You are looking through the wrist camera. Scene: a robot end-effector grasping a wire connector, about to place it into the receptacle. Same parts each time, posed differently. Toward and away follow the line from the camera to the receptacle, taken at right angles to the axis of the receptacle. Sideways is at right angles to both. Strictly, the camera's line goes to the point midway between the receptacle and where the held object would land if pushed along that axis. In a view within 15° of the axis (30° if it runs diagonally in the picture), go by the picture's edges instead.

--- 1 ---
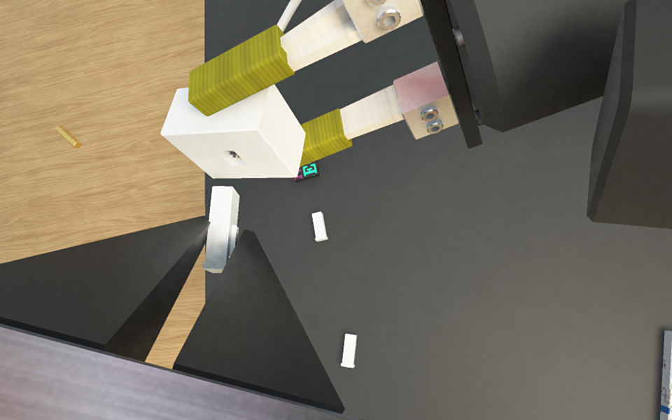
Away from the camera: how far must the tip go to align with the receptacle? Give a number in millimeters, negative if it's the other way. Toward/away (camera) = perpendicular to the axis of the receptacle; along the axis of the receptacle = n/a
+0.7
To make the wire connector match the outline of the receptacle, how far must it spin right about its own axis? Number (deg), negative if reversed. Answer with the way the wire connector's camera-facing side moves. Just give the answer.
-18
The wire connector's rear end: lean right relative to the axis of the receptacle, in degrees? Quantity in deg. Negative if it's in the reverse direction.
+10
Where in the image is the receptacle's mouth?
(232, 158)
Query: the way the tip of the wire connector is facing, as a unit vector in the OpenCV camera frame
[0.01, -0.96, 0.28]

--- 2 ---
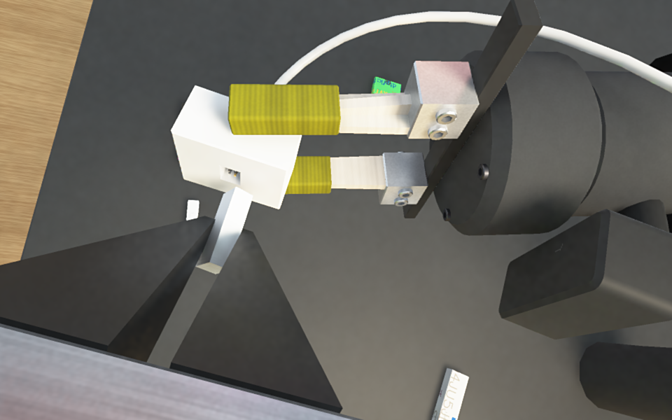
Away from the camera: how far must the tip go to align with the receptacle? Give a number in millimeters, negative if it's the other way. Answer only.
-2.3
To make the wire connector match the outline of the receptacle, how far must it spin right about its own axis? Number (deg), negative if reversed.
-29
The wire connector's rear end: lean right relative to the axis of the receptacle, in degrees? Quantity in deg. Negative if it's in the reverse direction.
+3
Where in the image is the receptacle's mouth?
(230, 175)
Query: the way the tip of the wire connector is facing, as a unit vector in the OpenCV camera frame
[0.19, -0.88, 0.44]

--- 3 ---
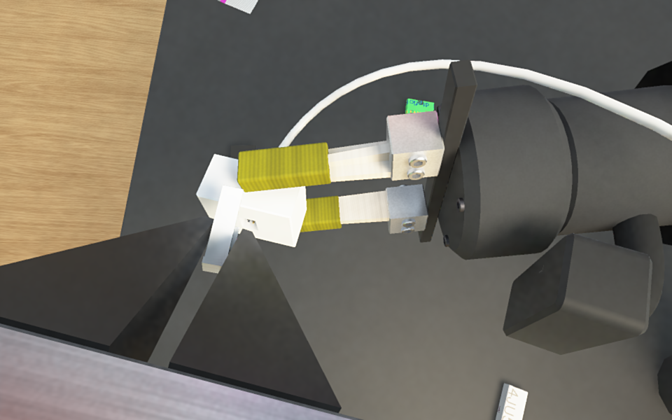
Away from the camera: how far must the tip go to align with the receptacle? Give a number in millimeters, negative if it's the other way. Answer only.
+26.3
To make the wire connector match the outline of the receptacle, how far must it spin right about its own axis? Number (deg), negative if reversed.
-14
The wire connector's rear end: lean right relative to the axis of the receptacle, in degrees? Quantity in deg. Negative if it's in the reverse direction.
+8
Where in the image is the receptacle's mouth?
(248, 223)
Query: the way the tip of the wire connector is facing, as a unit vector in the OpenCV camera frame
[0.11, -0.91, 0.40]

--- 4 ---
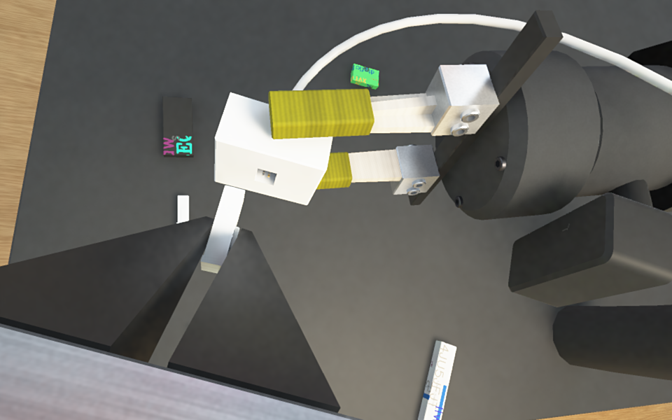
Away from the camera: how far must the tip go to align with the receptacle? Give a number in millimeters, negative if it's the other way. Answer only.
+0.3
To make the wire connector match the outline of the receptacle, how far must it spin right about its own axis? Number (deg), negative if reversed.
0
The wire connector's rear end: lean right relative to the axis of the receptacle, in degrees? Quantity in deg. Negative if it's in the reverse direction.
0
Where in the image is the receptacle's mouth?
(265, 177)
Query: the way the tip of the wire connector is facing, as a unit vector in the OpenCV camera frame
[0.14, -0.89, 0.43]

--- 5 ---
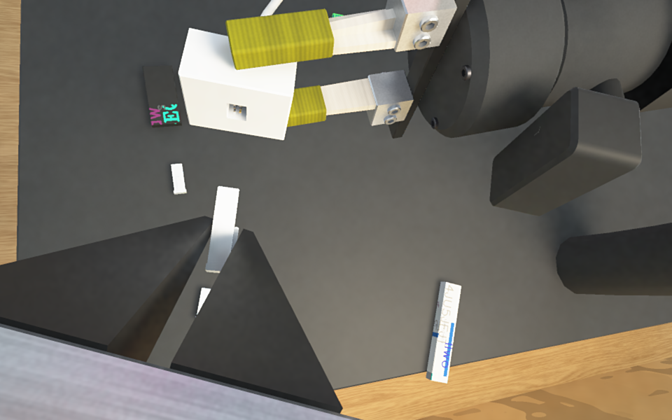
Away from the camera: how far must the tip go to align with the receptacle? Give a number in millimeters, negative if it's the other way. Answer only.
+0.9
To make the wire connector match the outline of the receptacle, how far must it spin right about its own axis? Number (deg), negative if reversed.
-3
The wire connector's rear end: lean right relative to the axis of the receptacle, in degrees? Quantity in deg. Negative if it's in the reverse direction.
+2
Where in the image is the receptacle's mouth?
(236, 112)
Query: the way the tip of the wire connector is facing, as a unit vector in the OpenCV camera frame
[0.07, -0.97, 0.23]
